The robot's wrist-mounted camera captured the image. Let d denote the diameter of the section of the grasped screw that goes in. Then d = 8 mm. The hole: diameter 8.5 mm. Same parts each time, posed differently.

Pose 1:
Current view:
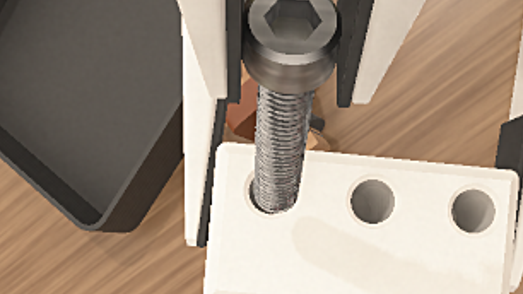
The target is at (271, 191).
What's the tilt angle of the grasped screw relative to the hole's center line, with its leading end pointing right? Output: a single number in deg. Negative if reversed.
0.2
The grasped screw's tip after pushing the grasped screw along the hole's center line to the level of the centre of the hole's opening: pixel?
(273, 199)
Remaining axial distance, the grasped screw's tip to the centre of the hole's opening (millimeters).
Unclear when looking along the axis: probably 0 to 13 mm. A side view would settle it.

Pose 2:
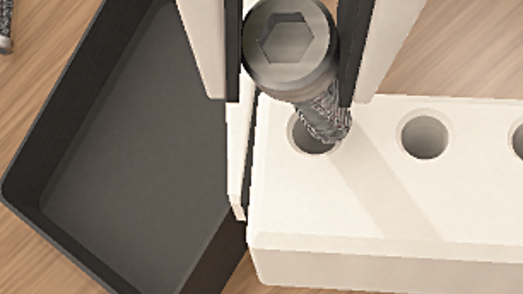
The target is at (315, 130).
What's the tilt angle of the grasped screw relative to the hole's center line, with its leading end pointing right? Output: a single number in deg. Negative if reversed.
7.5
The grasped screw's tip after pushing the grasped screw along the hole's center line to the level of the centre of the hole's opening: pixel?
(330, 124)
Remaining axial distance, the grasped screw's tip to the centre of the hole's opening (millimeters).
1.0 mm

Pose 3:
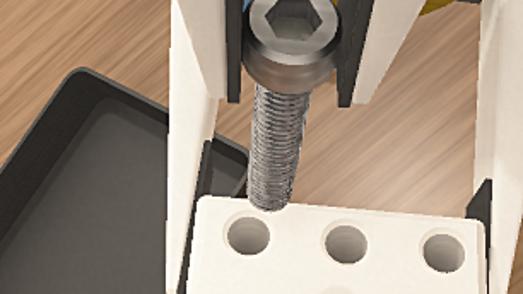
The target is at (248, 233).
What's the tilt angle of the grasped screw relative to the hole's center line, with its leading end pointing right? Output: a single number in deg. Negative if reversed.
-1.2
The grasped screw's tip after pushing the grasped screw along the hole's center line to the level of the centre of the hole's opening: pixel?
(264, 236)
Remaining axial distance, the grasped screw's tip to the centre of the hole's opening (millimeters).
18.4 mm

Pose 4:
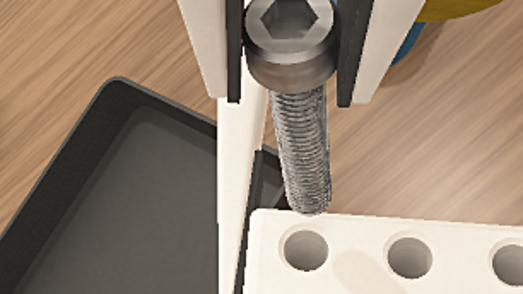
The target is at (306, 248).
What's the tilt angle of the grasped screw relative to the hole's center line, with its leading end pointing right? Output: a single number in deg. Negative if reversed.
6.1
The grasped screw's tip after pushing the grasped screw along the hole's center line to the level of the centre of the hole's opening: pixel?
(306, 226)
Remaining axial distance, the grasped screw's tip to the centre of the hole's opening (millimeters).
11.7 mm

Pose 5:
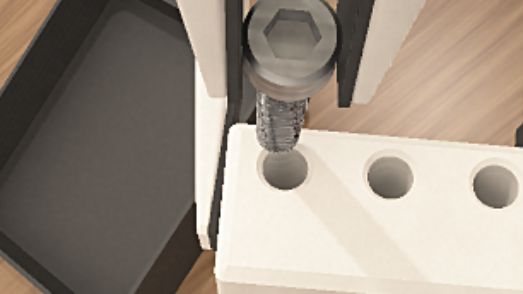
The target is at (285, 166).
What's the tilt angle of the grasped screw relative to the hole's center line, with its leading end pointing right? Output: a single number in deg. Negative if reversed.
-1.1
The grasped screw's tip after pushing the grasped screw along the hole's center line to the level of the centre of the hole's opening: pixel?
(276, 142)
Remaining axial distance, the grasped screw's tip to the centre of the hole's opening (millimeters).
4.2 mm

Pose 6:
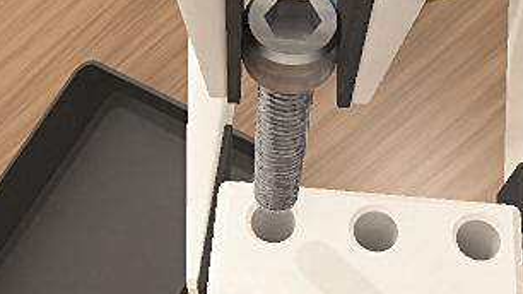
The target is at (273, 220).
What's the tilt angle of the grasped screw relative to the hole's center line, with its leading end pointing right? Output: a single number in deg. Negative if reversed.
0.0
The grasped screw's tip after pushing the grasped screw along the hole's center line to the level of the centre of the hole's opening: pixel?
(273, 220)
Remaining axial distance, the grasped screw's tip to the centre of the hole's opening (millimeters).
10.5 mm

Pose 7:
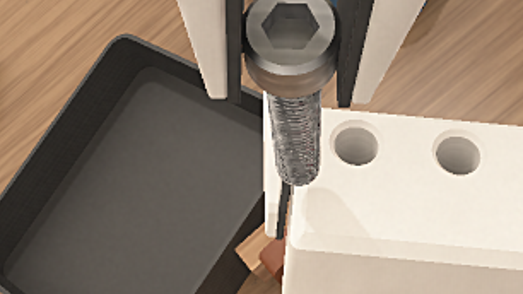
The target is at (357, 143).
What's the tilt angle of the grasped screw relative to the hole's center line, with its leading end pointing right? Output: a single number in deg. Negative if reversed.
3.6
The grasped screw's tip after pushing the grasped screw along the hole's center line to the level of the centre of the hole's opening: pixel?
(295, 181)
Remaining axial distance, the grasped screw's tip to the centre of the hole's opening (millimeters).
5.7 mm

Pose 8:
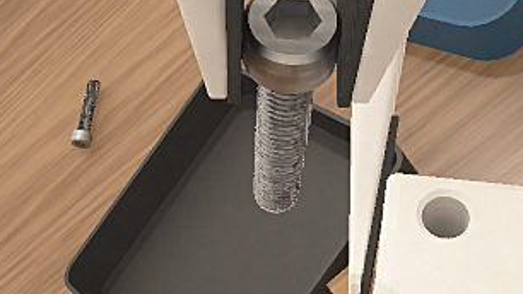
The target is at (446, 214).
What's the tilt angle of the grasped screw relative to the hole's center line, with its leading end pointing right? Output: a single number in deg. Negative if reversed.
-6.3
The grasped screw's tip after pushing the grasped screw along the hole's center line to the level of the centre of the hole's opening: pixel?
(278, 208)
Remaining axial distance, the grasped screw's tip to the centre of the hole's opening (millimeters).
5.7 mm
